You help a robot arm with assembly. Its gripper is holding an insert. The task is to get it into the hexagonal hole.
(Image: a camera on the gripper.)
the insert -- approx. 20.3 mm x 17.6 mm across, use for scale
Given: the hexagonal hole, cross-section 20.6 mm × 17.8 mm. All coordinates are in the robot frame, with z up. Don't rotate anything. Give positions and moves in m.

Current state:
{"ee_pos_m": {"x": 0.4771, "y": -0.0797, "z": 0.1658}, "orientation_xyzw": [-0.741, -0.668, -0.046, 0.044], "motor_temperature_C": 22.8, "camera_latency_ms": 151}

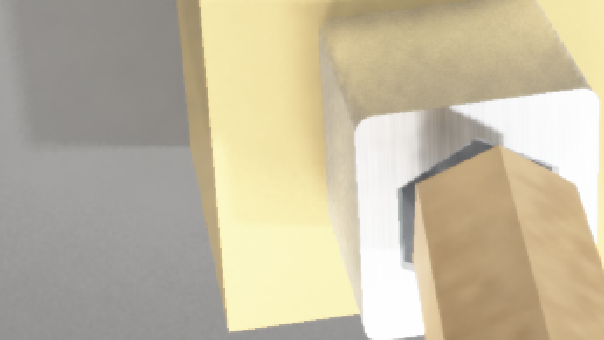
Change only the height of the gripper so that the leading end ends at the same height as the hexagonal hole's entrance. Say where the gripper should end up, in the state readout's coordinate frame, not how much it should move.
{"x": 0.4771, "y": -0.0797, "z": 0.1569}
